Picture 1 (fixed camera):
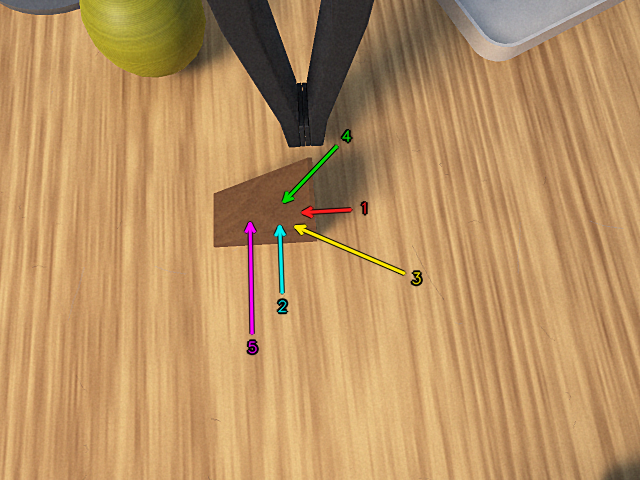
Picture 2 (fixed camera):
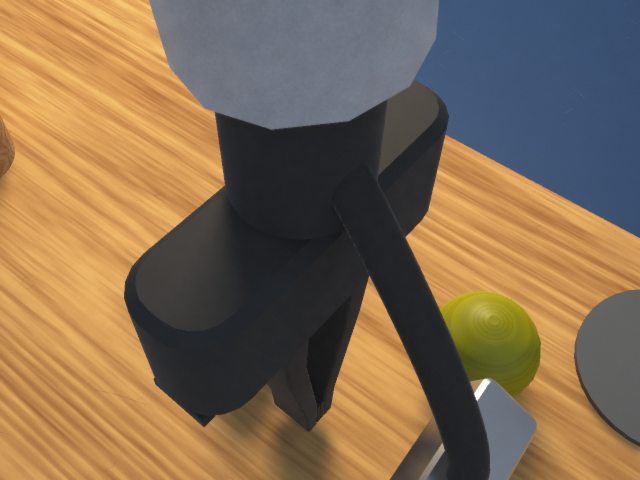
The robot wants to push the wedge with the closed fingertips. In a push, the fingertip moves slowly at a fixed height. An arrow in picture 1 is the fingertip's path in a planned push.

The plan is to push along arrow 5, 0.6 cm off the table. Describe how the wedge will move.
It slides, and turns clockwise by about 35° (seen from above).
